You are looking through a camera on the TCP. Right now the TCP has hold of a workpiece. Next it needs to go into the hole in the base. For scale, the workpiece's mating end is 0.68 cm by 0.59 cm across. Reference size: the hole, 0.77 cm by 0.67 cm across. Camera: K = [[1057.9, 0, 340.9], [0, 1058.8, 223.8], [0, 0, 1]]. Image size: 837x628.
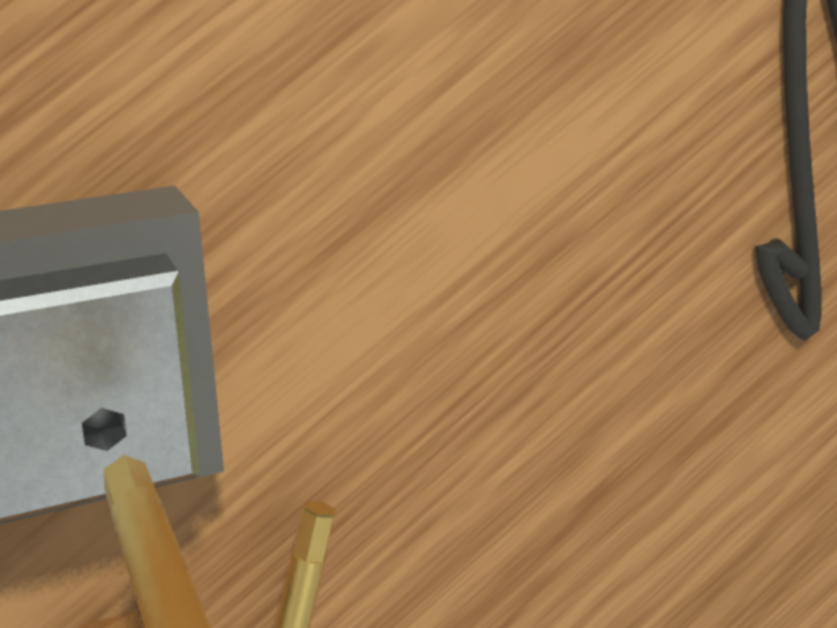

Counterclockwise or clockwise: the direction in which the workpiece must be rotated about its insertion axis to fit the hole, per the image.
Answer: counterclockwise
